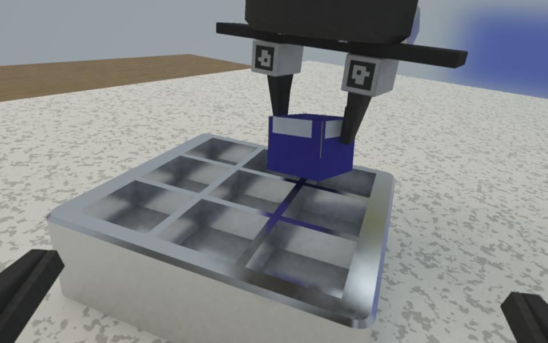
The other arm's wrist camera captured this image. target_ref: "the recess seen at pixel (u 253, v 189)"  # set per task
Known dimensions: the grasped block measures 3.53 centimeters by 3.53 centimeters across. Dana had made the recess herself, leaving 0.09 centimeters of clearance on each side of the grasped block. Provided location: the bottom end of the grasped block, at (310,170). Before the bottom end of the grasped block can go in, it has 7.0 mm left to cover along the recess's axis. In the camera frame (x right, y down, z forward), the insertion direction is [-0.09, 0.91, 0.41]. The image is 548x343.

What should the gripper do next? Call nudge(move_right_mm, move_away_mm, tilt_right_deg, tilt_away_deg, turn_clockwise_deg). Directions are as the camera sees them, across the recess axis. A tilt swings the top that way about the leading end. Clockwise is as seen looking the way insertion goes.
nudge(-30.3, -17.5, 4, -11, -21)
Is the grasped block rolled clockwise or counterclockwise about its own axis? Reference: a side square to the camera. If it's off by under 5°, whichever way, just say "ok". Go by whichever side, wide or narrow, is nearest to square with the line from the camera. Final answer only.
clockwise
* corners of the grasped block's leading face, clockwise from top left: (267,169), (303,161), (352,170), (318,181)
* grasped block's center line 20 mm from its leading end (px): (312,135)
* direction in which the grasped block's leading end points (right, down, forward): [-0.03, 0.97, 0.24]
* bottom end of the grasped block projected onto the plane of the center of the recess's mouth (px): (308,181)
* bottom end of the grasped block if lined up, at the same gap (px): (254,177)
